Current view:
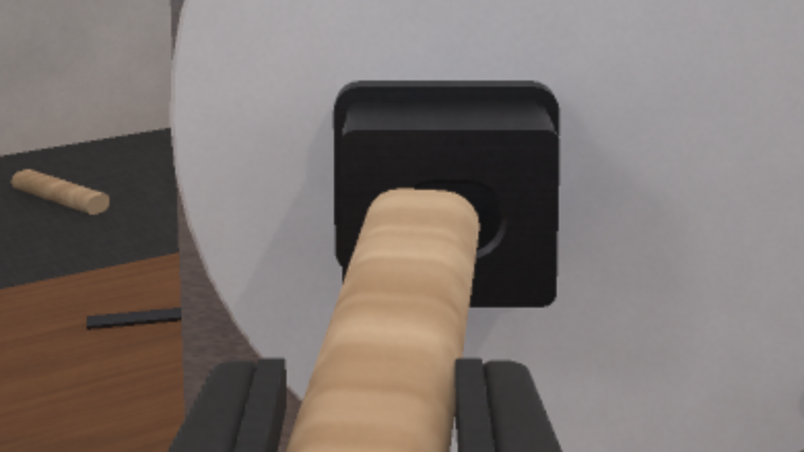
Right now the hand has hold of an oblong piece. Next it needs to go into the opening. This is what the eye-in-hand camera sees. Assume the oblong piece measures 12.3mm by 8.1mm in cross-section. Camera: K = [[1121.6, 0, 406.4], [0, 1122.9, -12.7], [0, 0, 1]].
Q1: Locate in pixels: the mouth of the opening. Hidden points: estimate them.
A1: [450, 219]
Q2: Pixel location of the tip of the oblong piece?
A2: [422, 223]
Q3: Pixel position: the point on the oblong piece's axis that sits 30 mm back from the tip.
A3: [383, 391]
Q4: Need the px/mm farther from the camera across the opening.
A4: 7.1
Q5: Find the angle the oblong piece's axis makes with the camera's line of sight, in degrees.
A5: 28 degrees
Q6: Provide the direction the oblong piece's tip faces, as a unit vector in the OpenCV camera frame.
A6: [0.12, -0.26, 0.96]
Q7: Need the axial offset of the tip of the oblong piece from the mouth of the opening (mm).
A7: 28.0 mm
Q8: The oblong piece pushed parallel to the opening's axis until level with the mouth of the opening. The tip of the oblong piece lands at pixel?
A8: [419, 146]
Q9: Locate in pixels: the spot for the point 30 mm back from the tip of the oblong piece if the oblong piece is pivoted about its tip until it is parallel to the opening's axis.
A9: [427, 358]
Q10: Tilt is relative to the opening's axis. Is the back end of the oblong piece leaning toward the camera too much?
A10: No
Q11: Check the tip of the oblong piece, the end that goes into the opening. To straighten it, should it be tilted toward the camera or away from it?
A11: Away from it
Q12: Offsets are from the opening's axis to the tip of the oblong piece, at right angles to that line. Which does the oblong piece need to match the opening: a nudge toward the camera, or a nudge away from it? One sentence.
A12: It needs a nudge away from the camera.
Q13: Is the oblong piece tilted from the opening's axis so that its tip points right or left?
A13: right
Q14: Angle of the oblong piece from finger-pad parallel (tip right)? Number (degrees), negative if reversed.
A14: 7
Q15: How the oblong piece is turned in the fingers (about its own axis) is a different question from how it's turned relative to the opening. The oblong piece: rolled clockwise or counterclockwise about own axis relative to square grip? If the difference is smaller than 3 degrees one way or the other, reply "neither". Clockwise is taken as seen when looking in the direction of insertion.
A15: neither
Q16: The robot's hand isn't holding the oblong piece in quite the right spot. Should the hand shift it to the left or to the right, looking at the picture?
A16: It should shift it to the right.
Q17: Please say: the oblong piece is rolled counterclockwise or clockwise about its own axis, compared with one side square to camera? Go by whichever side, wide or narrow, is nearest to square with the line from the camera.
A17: counterclockwise
